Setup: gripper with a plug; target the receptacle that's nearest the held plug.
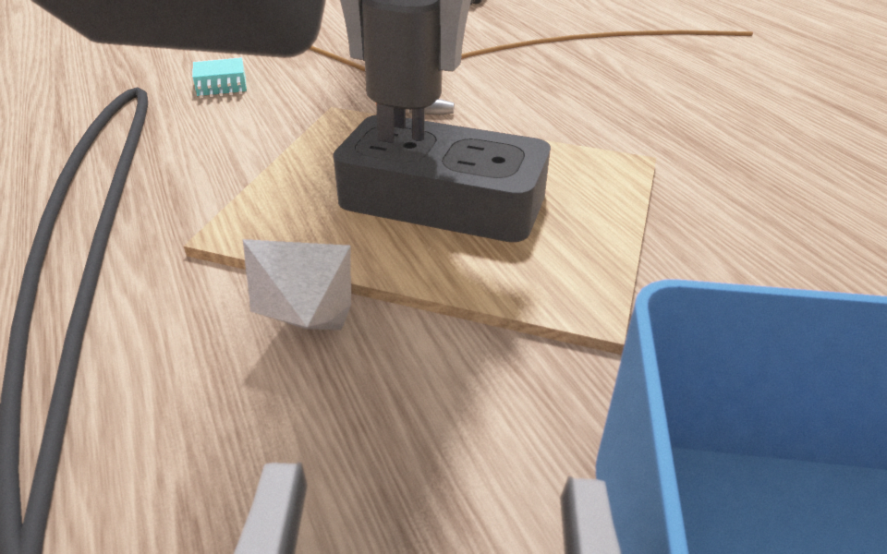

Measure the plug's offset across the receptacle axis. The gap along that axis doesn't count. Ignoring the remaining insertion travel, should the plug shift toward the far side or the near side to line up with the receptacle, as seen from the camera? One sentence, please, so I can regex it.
It should shift toward the far side.

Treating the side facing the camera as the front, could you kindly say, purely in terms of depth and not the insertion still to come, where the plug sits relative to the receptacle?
In front of it

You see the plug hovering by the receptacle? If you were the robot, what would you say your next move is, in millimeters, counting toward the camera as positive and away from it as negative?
-4 mm

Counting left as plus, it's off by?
-3 mm

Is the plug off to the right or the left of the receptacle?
It's off to the right.

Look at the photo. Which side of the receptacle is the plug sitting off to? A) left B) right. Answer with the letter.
B

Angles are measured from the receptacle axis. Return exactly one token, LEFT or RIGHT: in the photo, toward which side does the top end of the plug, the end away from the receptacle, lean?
RIGHT
